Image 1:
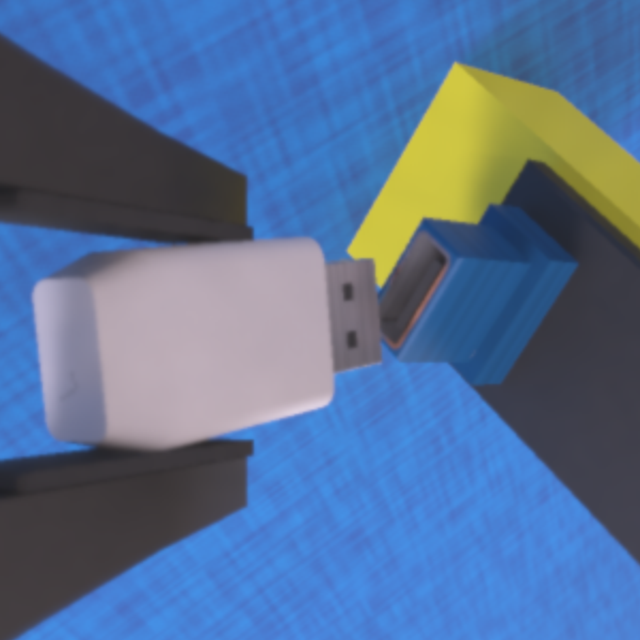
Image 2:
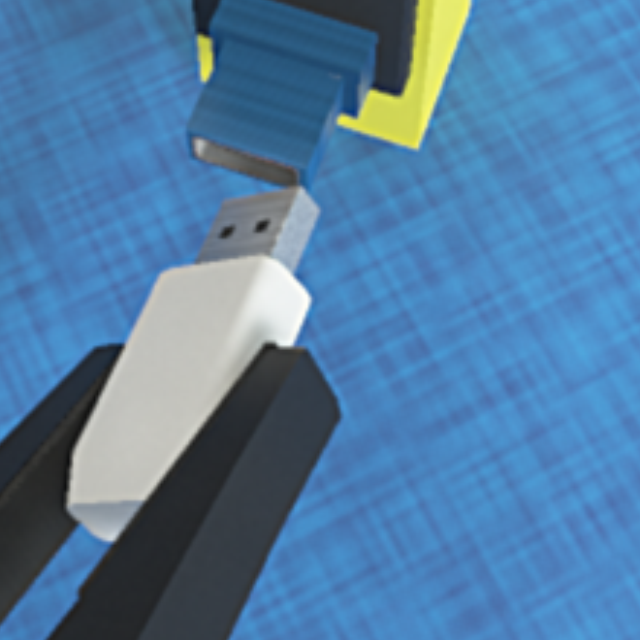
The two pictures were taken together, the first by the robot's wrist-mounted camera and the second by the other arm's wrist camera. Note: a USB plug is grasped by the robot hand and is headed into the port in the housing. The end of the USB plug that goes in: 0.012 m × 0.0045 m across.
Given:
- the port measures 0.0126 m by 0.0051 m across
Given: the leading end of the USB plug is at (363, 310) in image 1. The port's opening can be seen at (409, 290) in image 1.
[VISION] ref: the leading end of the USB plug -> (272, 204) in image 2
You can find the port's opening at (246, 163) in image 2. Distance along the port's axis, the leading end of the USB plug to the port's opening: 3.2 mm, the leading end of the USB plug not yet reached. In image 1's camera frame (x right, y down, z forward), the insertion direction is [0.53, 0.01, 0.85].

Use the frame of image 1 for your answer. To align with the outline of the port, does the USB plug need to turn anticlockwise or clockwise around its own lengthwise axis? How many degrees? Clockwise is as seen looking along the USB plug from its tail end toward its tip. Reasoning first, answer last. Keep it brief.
Across its tip, its midline runs from (359, 258) to (367, 362)
Matched to the port, that would run from (387, 269) to (339, 351)
So it's rolled about 39° anticlockwise
Answer: 39° clockwise
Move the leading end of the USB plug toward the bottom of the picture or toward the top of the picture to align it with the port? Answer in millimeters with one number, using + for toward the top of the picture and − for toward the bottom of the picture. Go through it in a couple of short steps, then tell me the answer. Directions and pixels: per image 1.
Tip at (363, 310), port at (409, 290)
Gap along the axis ≈ 3.2 mm
Pushed straight in, it lands at (382, 311)
Its miss has a component of 22.6 px toward the bottom of the picture
Scale that way ≈ 8.64 px/mm
Offset = 22.6 / 8.64 = 2.6 mm
Answer: 2.6
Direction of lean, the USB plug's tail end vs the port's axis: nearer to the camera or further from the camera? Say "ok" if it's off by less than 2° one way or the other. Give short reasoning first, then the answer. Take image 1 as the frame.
Tip at (363, 310)
30 mm back along its center line: (174, 343)
If it were straight, that would be at (139, 302)
The difference has a component of 31.0 px nearer to the camera
At about 6.92 px/mm, that's 31.0 / 6.92 = 4.5 mm
Its tail end leans asin(4.5 / 30) = 9° that way, so its tip points further from the camera
Answer: Nearer
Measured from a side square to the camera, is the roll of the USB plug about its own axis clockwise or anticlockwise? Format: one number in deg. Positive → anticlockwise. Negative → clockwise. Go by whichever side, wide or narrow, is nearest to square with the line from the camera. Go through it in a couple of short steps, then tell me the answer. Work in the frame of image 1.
Across its tip, its midline runs from (359, 258) to (367, 362)
Square to the camera, that would run from (354, 259) to (372, 362)
So it's rolled about 7° clockwise
Answer: -7
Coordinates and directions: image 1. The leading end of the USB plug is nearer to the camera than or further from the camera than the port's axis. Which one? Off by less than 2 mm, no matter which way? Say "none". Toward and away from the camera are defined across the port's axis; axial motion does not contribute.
Further
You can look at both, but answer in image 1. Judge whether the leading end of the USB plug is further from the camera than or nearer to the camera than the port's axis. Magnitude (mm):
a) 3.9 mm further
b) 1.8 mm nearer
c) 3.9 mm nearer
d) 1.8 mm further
a
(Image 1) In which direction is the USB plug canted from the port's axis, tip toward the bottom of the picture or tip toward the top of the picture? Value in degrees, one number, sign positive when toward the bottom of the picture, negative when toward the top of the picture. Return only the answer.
-7
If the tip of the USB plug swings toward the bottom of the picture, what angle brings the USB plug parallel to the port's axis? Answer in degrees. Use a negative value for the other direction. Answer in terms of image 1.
7
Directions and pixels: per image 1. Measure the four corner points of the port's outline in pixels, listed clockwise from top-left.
(422, 233), (448, 259), (396, 346), (370, 319)
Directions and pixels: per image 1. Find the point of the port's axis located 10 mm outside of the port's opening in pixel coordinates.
(346, 286)
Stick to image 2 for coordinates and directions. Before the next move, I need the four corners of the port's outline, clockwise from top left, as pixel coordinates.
(195, 137), (296, 170), (296, 189), (197, 157)
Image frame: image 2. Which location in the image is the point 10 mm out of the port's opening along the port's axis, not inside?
(214, 237)
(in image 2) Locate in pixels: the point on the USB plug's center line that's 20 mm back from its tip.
(210, 342)
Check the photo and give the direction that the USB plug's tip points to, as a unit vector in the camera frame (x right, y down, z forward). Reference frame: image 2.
[0.28, -0.68, 0.68]
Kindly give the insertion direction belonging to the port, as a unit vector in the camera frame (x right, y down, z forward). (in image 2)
[0.31, -0.79, 0.53]
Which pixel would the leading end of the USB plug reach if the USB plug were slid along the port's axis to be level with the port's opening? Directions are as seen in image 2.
(281, 181)
